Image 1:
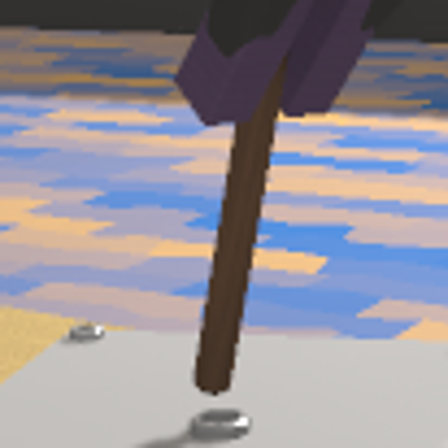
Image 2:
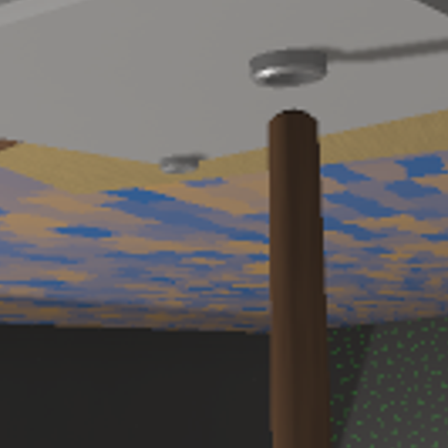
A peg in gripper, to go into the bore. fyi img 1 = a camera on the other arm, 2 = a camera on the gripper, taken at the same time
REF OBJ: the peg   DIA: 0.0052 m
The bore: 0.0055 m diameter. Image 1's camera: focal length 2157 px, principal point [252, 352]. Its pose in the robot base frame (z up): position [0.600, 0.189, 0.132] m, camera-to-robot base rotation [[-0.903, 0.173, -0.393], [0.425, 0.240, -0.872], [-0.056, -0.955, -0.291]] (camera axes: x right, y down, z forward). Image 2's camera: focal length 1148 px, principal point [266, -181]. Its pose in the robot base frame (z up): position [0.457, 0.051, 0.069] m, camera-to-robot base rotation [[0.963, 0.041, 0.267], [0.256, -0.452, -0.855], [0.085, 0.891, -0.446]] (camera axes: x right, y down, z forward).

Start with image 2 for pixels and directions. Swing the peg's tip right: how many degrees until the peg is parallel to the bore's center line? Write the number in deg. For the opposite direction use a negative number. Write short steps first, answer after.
Tip at [292, 117]
20 mm back along its center line: [298, 317]
If it were straight, that would be at [312, 326]
The difference has a component of 13.1 px left
At about 10.65 px/mm, that's 13.1 / 10.65 = 1.2 mm
Its tail end leans asin(1.2 / 20) = 3° that way, so its tip points right
So: -3
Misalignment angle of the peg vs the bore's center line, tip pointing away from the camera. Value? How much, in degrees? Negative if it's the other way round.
+14
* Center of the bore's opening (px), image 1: [219, 416]
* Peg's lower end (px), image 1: [210, 388]
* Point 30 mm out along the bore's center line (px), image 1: [205, 198]
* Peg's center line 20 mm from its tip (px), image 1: [233, 252]
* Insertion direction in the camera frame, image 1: [0.06, 0.96, 0.29]
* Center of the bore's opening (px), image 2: [289, 79]
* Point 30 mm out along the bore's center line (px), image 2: [320, 400]
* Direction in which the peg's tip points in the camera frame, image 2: [-0.01, -0.76, 0.65]
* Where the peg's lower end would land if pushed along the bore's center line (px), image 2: [289, 82]
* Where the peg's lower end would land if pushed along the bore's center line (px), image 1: [212, 414]
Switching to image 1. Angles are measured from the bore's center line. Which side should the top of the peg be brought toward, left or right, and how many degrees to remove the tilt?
Left, 12°
